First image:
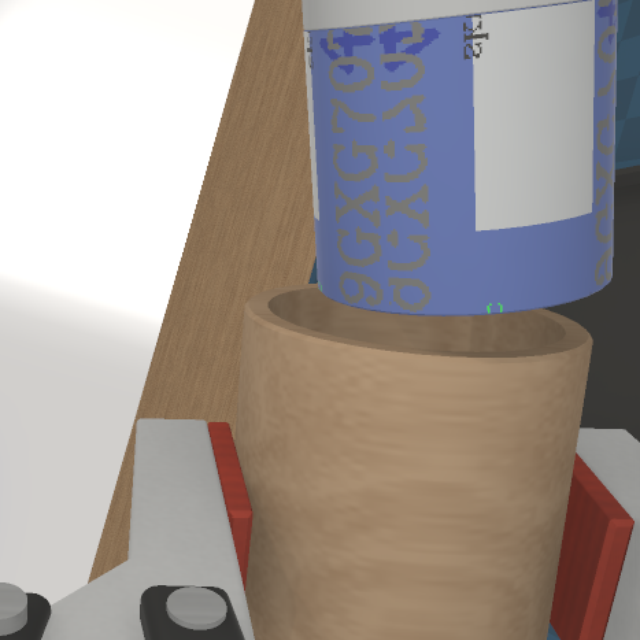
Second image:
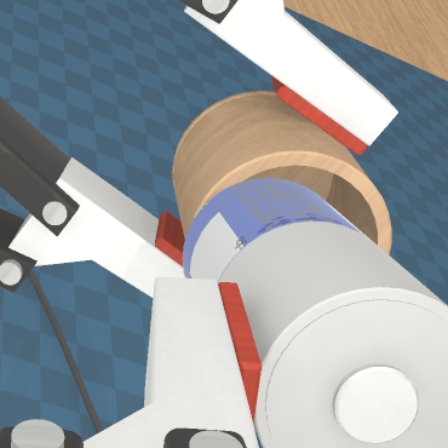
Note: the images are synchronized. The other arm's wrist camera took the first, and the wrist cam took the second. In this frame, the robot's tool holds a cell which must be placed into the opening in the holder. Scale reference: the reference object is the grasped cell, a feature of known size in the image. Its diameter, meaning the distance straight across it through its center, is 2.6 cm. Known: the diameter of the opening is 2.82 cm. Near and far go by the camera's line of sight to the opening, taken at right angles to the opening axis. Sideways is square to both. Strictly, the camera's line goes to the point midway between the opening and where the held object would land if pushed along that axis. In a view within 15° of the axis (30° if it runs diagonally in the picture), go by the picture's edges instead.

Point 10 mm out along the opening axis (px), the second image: (302, 273)
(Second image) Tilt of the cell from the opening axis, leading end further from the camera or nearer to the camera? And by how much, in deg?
5.8 degrees further
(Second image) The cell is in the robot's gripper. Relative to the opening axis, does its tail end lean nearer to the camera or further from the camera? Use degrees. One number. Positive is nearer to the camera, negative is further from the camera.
5.8
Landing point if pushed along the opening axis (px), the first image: (453, 325)
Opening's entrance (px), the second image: (289, 245)
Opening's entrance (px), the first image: (411, 314)
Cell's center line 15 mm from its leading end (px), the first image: (455, 121)
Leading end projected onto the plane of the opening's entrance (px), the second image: (258, 243)
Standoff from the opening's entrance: 4 mm
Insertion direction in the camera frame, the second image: [0.06, -0.35, 0.94]
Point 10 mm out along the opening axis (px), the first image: (422, 215)
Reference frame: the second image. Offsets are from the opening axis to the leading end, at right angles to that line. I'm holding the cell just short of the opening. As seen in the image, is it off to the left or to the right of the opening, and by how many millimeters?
To the left, 5 mm
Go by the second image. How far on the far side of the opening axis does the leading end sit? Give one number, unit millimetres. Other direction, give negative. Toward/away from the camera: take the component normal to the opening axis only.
-2
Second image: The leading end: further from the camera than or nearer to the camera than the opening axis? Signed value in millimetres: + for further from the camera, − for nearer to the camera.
-2
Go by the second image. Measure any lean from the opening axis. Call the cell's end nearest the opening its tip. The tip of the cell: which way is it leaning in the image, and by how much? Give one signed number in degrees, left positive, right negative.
6.5°
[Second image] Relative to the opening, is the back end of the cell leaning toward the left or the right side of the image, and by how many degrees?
Toward the right side, 6.5 degrees
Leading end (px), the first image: (458, 280)
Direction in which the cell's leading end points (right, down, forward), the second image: [0.00, -0.22, 0.98]
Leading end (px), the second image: (263, 255)
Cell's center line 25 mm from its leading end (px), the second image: (307, 314)
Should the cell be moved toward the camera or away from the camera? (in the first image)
away from the camera
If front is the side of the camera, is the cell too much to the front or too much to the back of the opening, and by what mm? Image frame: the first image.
Too much to the front, 3 mm.
